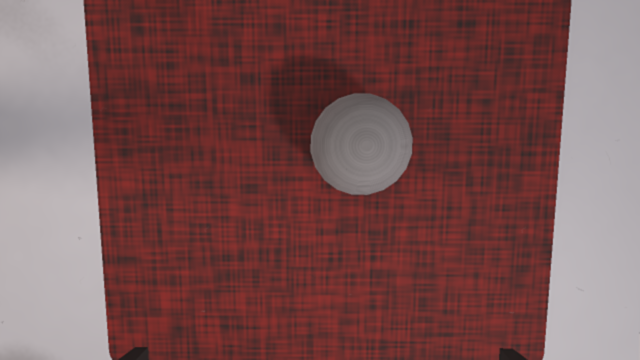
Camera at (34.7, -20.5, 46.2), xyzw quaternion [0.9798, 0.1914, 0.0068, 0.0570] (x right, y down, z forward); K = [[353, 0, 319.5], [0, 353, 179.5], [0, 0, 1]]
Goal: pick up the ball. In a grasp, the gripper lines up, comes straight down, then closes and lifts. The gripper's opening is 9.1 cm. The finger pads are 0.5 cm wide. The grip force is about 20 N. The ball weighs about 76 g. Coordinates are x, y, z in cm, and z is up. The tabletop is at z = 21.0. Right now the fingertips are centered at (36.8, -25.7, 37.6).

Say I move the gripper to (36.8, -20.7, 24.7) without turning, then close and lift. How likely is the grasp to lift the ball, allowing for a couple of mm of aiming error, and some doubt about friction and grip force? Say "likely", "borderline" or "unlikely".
likely

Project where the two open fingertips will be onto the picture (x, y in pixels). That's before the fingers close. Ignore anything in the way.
(278, 155) and (428, 155)

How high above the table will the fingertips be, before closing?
3.7 cm

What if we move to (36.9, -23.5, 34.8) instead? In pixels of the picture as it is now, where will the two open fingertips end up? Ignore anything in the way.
(214, 248) and (489, 248)

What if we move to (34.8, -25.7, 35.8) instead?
(115, 296) and (409, 297)

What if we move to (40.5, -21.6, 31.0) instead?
(333, 212) and (541, 212)

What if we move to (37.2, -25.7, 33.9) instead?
(208, 298) and (458, 299)

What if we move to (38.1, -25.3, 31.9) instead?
(247, 275) and (464, 275)
